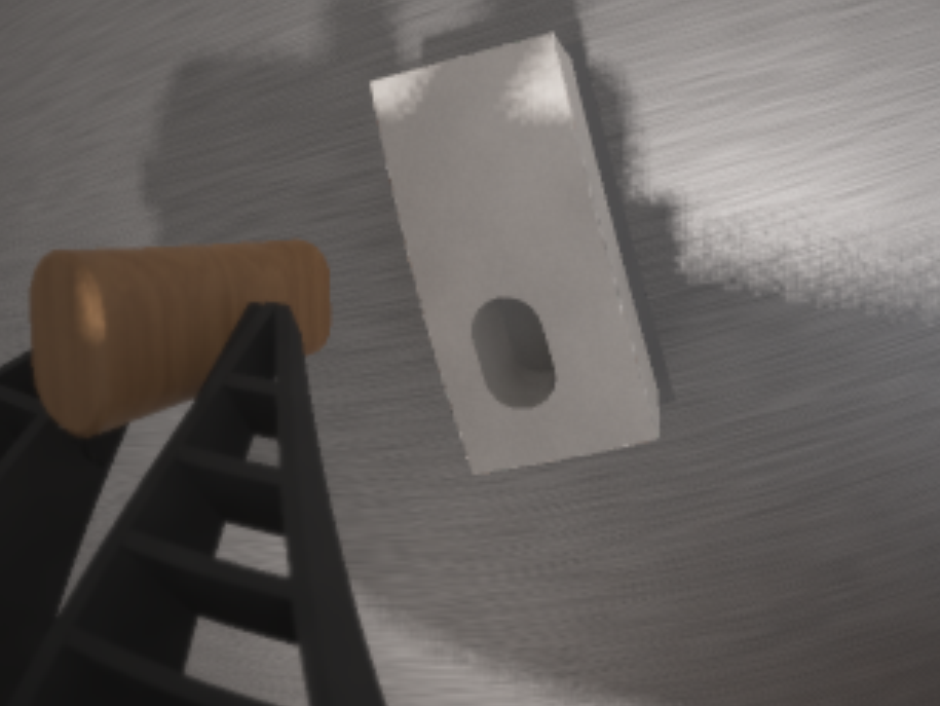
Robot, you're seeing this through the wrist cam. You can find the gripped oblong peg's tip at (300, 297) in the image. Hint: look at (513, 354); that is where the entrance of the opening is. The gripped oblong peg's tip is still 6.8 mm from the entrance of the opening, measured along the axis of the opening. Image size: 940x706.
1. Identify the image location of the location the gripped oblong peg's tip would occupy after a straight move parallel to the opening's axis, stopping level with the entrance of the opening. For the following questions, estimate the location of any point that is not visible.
(318, 291)
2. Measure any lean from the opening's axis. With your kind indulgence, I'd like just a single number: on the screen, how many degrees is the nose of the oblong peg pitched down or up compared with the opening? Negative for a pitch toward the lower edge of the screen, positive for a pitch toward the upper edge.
-2°
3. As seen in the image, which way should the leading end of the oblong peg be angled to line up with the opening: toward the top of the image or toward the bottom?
top
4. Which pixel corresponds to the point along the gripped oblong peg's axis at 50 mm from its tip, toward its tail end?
(86, 341)
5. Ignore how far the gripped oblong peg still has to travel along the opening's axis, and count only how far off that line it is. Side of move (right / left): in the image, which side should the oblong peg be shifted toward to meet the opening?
Right
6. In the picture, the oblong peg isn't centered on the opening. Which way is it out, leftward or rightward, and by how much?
Leftward, 34.2 mm
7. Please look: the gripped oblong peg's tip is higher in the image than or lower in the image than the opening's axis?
Higher
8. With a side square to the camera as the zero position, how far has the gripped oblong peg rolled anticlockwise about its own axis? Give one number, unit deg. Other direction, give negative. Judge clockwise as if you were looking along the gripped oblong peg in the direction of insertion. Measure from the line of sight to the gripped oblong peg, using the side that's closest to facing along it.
-17
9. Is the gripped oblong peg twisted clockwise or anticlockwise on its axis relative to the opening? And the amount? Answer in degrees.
Clockwise, 15°
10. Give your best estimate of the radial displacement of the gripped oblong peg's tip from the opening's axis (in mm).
35.2 mm
